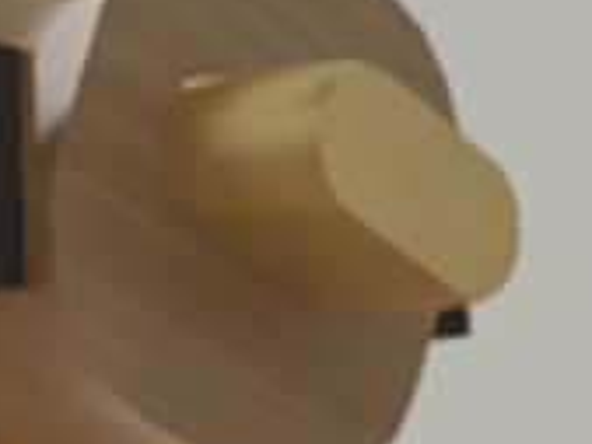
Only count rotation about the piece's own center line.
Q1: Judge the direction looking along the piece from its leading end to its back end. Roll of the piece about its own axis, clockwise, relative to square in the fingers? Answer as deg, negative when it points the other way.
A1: 20

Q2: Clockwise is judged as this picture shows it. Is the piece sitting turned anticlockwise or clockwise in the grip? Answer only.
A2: clockwise

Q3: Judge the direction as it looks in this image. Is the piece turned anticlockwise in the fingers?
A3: no

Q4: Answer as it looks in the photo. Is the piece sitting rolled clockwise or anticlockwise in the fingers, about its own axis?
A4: clockwise
